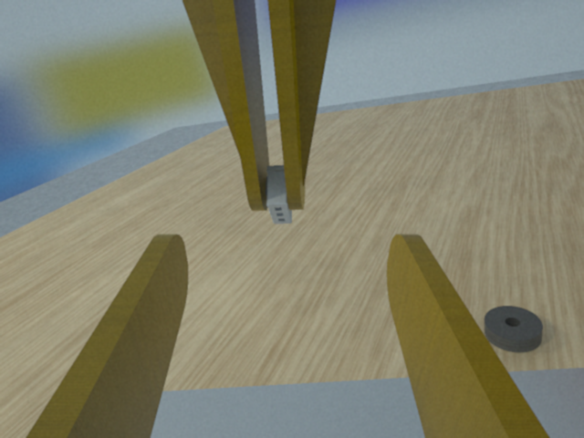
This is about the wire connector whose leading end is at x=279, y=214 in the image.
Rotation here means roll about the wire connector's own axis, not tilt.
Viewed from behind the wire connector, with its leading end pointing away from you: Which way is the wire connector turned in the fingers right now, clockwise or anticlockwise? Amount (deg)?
0.0°

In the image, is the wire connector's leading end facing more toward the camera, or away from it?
toward
